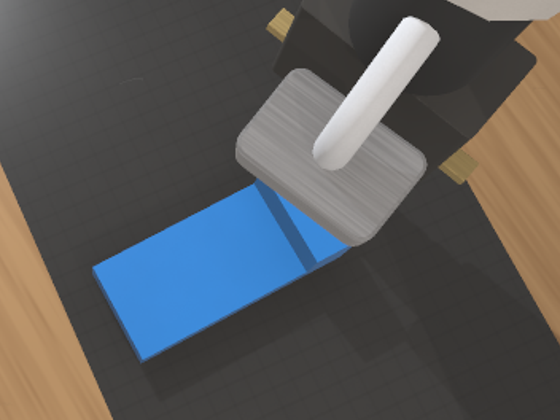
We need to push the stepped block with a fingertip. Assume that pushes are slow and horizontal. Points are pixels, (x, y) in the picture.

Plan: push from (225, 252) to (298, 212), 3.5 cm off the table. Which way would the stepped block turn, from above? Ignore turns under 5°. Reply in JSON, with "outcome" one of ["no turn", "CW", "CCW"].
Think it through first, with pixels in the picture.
In the picture, it goes mostly right.
The center of mass is at (236, 251). Projected to the push's height, it's at (243, 241).
The push's line passes through the center of mass.
Pushing right, through the center of mass, slides it with almost no turn.
Answer: {"outcome": "no turn"}
